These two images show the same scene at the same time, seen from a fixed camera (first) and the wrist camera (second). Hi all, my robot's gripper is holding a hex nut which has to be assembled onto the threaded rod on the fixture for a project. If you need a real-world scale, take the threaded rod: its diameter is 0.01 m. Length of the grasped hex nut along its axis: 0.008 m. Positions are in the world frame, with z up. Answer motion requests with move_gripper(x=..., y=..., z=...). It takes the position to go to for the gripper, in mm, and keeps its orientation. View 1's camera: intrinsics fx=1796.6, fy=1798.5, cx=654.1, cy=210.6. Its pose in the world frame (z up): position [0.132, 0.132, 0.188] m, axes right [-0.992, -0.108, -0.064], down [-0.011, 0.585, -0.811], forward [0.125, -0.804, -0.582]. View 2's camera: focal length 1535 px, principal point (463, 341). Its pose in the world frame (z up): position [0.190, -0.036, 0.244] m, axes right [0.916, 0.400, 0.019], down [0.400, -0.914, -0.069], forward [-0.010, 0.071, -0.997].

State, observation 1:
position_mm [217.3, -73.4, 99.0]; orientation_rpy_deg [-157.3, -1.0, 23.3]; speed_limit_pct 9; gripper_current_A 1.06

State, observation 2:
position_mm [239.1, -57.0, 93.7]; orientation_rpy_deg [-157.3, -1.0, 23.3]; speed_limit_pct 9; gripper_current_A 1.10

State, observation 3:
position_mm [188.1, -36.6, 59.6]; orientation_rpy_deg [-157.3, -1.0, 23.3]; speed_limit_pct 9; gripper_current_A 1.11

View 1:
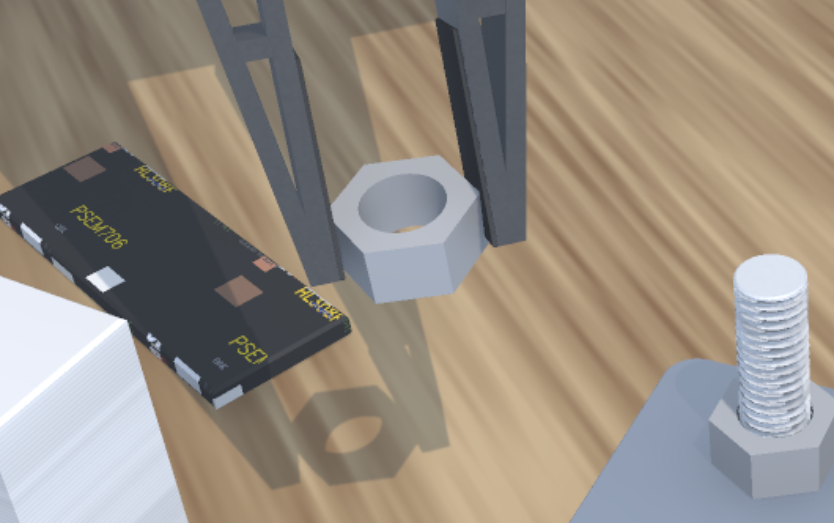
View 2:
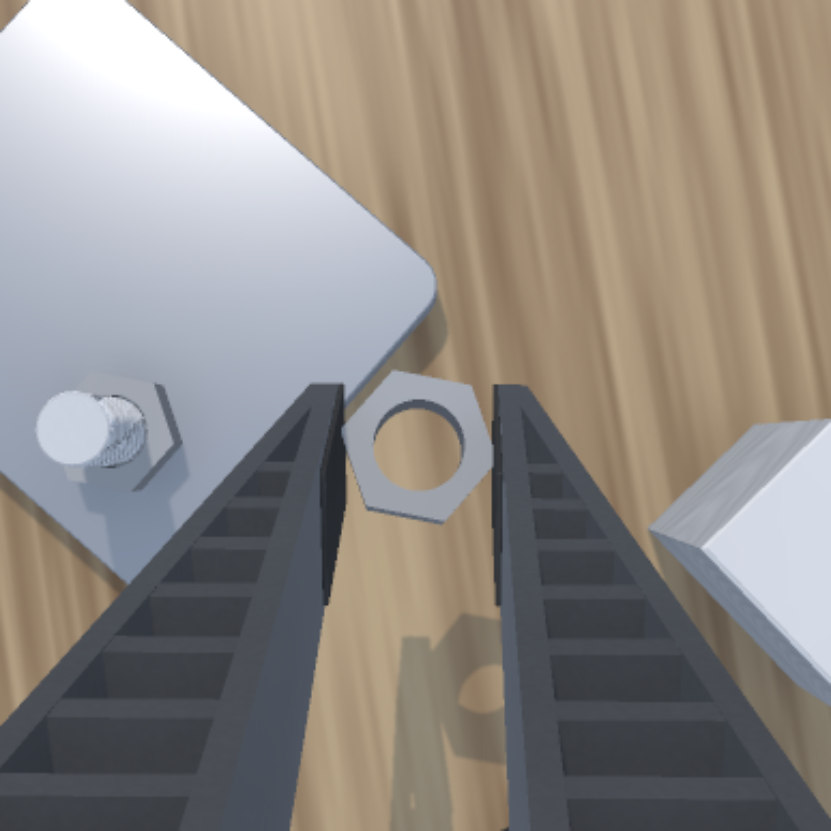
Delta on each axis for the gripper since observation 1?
[-29.2, 36.8, -39.4]
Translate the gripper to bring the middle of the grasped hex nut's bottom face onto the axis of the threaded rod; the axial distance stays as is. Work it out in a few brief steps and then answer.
Now at [188.1, -36.6, 59.6]
Move by [-42.2, -15.2, 0.0]
x: 188.1 - 42.2 = 145.9
y: -36.6 - 15.2 = -51.8
z: 59.6 + 0.0 = 59.6
So: move_gripper(x=145.9, y=-51.8, z=59.6)
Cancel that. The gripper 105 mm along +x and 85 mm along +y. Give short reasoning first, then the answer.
Now at [188.1, -36.6, 59.6]
Move by [105.0, 85.0, 0.0]
x: 188.1 + 105.0 = 293.1
y: -36.6 + 85.0 = 48.4
z: 59.6 + 0.0 = 59.6
So: move_gripper(x=293.1, y=48.4, z=59.6)
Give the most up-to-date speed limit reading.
9%
